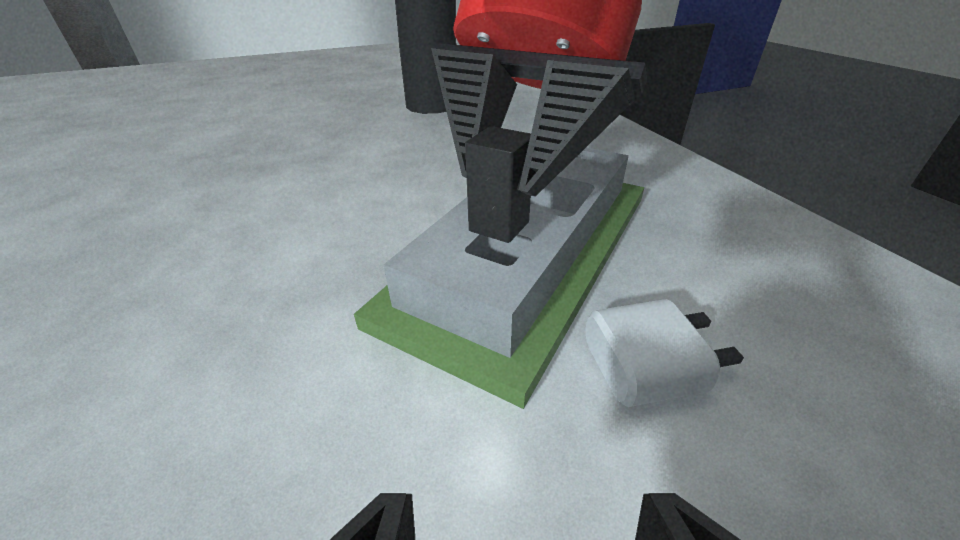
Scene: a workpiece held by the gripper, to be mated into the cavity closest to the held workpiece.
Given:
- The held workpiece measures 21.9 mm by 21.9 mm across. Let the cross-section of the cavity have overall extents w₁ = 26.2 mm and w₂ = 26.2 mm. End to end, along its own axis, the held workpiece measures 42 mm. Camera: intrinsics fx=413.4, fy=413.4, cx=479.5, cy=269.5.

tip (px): (499, 225)
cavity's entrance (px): (498, 245)
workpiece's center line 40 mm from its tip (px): (500, 143)
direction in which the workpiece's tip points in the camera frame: [0.02, 0.78, 0.62]
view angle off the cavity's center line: 55.0°
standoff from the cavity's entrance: 11 mm
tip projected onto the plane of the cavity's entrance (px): (499, 245)
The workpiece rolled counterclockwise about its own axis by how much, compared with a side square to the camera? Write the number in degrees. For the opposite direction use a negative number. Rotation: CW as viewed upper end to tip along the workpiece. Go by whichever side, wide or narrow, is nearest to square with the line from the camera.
-27.8
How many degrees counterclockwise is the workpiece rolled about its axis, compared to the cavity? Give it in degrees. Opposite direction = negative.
0.0
